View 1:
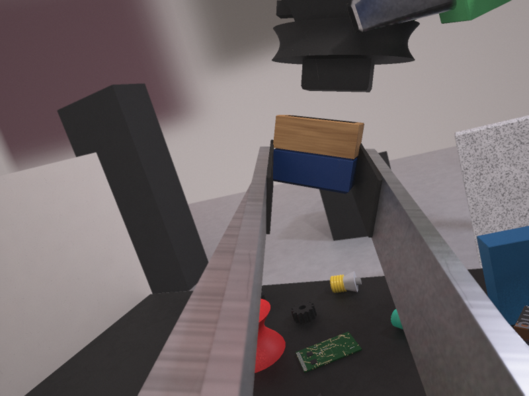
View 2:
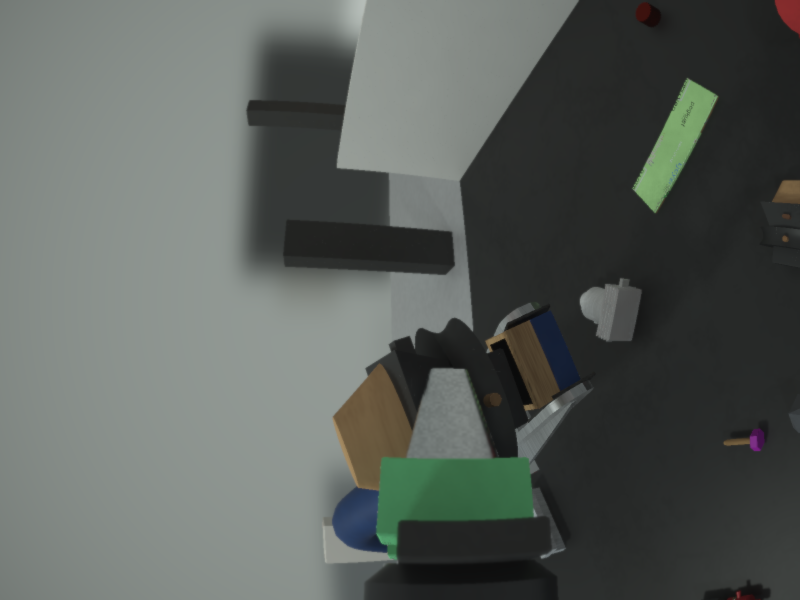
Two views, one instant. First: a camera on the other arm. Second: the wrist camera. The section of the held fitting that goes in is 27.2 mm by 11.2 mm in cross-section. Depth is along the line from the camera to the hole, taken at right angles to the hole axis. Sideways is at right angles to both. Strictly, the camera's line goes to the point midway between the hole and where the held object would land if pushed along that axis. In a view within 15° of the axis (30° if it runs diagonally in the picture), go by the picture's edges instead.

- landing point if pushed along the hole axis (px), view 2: (530, 373)

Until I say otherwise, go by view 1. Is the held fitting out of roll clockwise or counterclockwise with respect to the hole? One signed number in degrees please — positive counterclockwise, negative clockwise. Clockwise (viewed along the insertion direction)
-1

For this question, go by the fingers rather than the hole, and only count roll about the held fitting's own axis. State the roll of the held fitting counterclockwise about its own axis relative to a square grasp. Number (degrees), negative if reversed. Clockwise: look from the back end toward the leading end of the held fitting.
-28
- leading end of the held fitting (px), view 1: (336, 90)
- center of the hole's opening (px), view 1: (320, 118)
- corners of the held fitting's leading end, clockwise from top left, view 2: (487, 355), (503, 349), (528, 419), (511, 421)
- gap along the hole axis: 12 mm
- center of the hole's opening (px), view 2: (511, 373)
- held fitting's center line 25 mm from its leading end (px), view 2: (447, 412)

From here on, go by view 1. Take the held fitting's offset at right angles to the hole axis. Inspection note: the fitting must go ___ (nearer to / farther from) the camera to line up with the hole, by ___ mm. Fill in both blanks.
Nearer to, 11 mm

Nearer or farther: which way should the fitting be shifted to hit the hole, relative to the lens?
Nearer
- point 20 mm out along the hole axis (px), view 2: (470, 394)
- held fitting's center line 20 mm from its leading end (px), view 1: (340, 39)
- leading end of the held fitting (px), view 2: (507, 386)
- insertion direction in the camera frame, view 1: [-0.09, 0.96, 0.26]
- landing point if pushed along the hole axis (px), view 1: (332, 119)

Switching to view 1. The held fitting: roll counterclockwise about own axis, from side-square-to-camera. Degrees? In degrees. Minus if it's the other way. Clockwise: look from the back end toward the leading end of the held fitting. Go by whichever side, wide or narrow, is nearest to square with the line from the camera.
-12
